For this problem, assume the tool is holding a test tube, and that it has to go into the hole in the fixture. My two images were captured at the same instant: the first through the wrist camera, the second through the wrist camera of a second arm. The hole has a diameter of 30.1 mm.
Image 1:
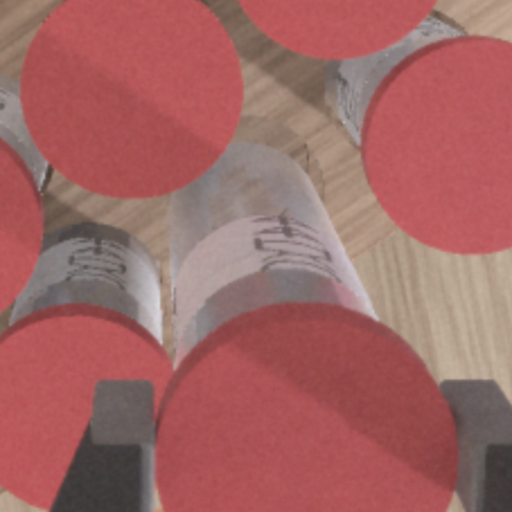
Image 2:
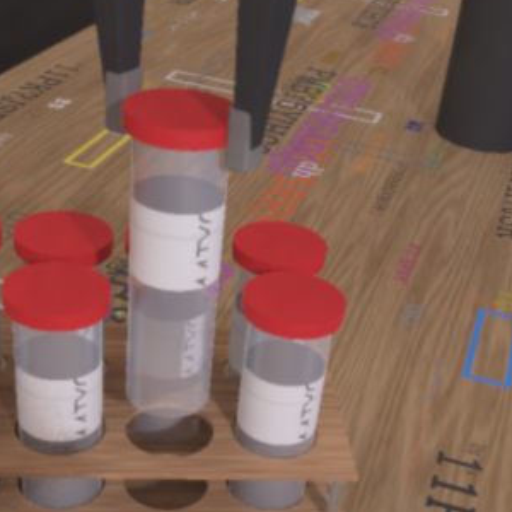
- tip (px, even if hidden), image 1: (243, 214)
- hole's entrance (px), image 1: (244, 192)
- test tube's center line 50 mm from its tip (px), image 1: (268, 312)
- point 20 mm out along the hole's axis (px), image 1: (253, 222)
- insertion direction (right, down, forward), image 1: [-0.01, -0.18, 0.98]
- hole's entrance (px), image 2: (169, 429)
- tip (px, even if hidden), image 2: (167, 395)
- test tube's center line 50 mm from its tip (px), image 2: (174, 260)
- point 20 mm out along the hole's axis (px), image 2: (172, 380)
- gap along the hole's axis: 13.7 mm
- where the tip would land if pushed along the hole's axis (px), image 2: (165, 427)
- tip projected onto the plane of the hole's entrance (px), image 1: (237, 194)
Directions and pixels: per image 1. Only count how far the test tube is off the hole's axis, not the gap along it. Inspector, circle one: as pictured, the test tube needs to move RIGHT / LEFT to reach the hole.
Right
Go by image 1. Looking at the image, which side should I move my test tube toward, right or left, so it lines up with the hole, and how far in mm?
Right, 1.4 mm
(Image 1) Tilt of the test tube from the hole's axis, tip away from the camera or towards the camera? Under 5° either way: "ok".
ok
